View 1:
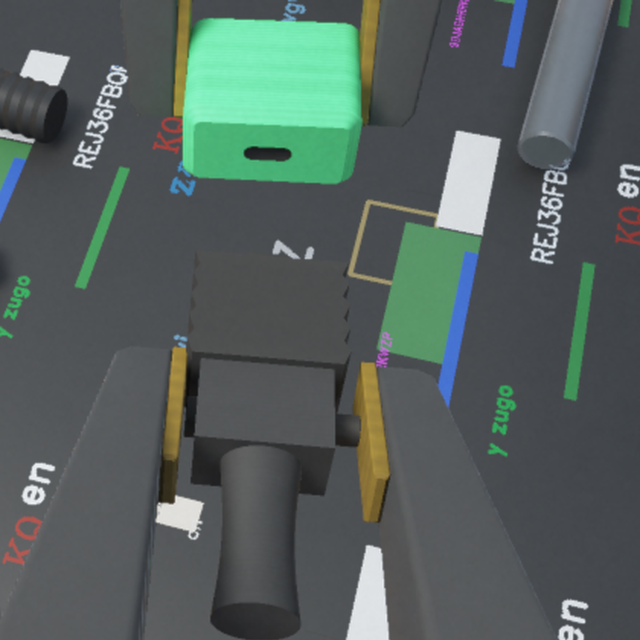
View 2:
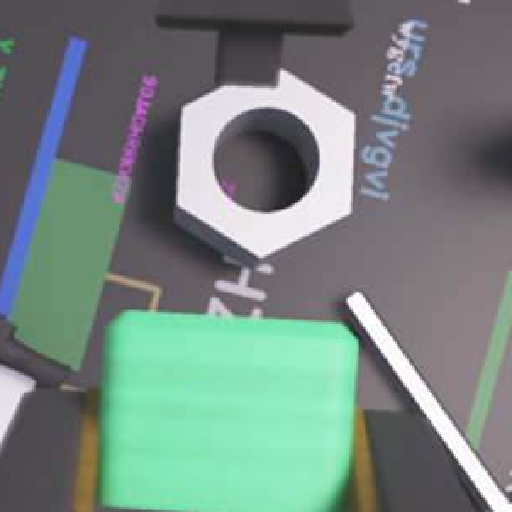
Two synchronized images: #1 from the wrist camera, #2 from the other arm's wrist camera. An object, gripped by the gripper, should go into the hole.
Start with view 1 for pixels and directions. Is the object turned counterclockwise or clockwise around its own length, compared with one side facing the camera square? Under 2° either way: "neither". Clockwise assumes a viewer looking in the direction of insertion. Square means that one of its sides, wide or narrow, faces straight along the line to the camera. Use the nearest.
Clockwise

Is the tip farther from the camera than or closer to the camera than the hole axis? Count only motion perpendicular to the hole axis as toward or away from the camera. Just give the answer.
Closer

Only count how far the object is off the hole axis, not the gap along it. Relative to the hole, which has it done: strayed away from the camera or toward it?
toward

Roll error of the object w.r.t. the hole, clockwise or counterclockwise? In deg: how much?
2° clockwise

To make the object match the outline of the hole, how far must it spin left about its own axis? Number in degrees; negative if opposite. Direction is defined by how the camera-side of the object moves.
+2

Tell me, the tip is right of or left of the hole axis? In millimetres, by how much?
0.5 mm right

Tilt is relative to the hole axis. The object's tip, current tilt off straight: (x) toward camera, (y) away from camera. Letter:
y

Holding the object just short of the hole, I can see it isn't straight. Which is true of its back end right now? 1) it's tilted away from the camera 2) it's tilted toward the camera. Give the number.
2
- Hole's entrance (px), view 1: x=267, y=153
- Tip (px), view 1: x=268, y=259
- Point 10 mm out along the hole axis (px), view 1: x=265, y=218
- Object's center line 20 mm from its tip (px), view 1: x=263, y=402
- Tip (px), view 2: x=246, y=86
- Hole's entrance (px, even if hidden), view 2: x=231, y=319
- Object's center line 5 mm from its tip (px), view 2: x=251, y=23
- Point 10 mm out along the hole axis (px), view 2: x=239, y=202
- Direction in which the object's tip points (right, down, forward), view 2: [-0.06, 0.98, 0.19]
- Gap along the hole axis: 18.9 mm
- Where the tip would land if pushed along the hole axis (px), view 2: x=230, y=317
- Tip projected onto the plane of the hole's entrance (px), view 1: x=272, y=130

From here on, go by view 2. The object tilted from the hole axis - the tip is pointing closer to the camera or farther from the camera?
Farther

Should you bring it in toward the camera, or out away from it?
Out away from it
